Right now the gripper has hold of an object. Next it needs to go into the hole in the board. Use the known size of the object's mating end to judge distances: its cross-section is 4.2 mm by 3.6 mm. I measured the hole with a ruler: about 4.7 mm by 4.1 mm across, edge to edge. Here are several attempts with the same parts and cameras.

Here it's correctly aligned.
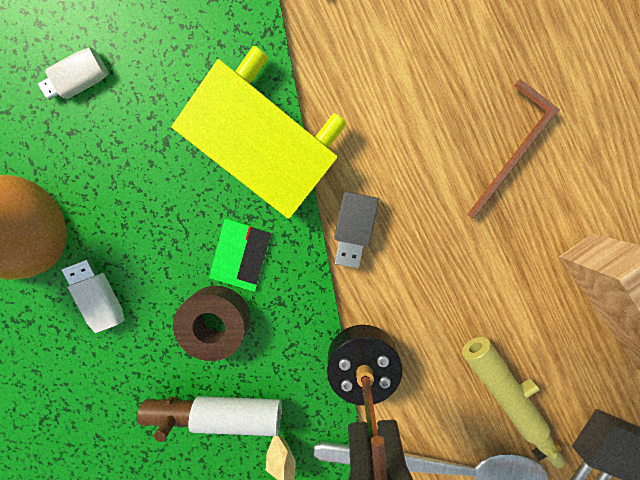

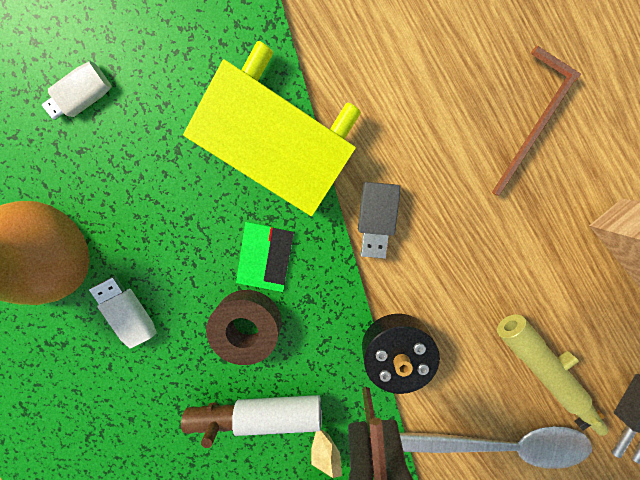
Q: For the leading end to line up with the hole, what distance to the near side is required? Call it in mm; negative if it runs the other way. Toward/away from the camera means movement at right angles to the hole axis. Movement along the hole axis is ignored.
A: 5.9

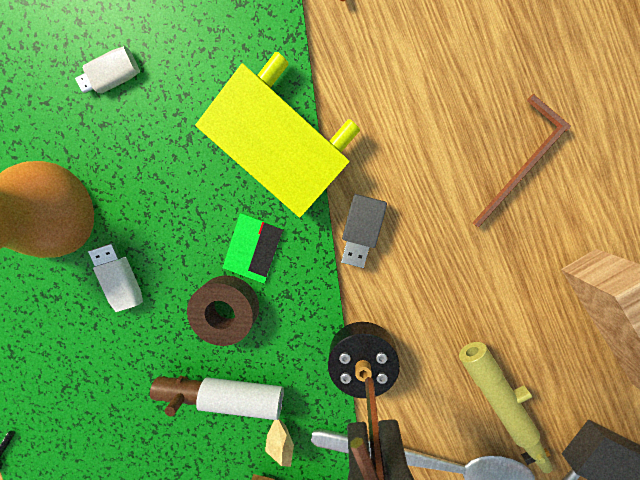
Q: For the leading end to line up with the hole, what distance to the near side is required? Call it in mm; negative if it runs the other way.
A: -2.3
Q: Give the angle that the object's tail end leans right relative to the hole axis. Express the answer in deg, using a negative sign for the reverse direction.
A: 1
